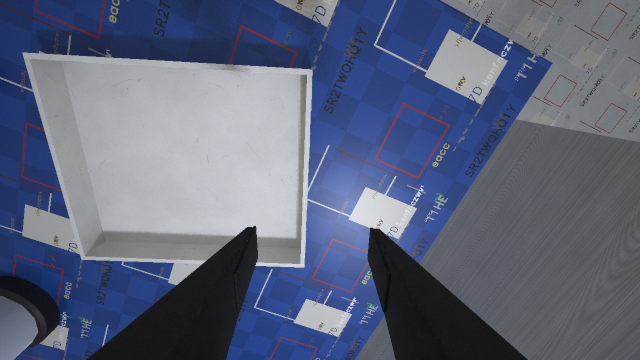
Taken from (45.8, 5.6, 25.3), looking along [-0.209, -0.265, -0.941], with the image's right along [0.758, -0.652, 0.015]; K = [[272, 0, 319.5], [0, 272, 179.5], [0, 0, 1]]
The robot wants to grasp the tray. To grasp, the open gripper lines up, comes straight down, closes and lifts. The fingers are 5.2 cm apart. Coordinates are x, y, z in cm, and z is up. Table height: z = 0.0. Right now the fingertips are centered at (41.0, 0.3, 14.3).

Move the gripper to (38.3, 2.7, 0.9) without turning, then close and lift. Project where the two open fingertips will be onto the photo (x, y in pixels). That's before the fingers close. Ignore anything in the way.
(247, 162) and (303, 163)

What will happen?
A finger hits the tray on the way in.

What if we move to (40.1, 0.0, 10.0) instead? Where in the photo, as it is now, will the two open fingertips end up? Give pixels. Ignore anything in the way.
(264, 216) and (347, 217)

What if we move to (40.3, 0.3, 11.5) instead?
(258, 222) and (349, 223)

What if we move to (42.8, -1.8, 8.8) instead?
(315, 202) and (393, 203)
